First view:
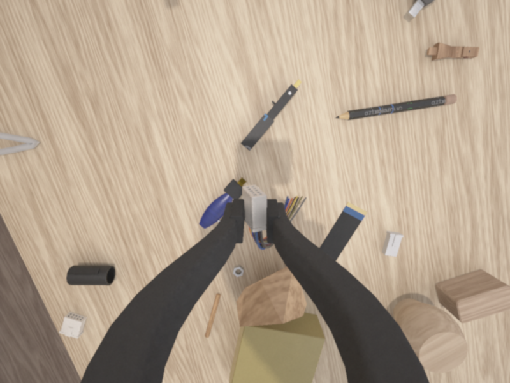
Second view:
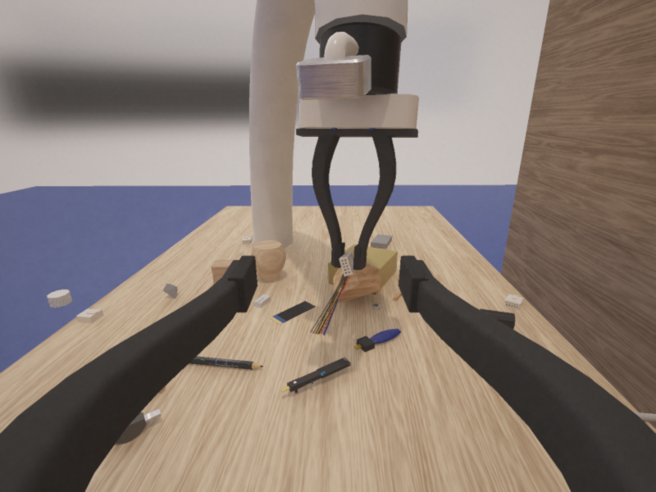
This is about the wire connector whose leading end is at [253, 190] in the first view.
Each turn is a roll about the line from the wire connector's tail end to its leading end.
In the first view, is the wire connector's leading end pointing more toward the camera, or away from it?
Toward

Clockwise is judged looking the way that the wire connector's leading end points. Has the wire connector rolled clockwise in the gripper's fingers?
Yes

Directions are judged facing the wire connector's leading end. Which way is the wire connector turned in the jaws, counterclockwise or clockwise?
Counterclockwise

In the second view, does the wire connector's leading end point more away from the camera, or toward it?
Toward
